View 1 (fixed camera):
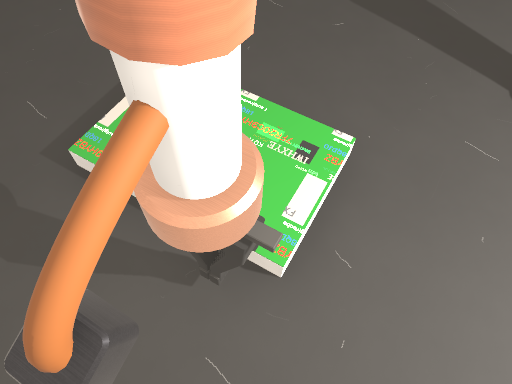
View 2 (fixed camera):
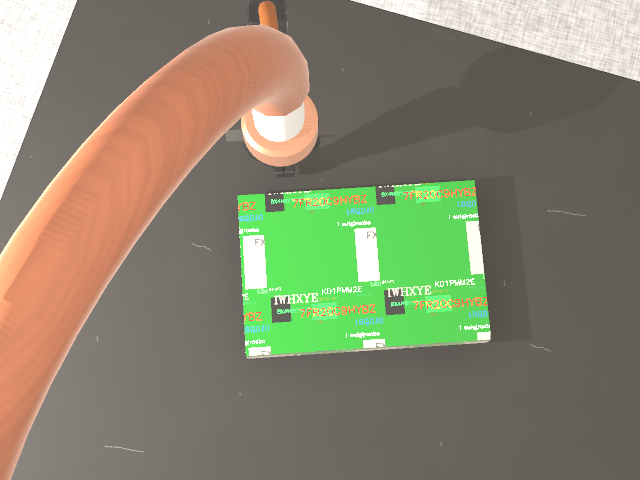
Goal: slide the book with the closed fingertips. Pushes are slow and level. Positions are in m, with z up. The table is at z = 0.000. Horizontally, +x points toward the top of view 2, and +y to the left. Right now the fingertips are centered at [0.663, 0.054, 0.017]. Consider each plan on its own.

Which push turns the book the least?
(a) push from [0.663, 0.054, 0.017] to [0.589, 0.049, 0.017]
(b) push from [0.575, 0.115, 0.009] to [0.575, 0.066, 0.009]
(b)

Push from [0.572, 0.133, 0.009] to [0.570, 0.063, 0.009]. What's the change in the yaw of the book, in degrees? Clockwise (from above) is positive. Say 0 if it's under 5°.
0

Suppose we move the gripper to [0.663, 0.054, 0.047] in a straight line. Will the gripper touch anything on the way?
No

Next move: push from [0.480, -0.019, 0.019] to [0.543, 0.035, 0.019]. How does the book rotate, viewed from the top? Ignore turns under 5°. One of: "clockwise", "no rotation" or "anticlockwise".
clockwise

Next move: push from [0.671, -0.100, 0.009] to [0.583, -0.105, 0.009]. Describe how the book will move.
It slides, and turns clockwise by about 25° (seen from above).

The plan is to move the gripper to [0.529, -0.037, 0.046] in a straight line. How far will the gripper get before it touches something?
About 0.019 m

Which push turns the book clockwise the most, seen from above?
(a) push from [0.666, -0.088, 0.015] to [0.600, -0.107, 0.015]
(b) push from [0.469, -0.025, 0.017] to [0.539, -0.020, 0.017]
(a)

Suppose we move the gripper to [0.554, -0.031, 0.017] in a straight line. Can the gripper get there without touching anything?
No

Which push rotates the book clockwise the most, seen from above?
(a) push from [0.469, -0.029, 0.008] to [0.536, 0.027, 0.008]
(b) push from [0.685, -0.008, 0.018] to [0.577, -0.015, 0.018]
(a)

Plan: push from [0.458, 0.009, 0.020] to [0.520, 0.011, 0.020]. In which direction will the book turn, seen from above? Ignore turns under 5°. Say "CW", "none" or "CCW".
CW
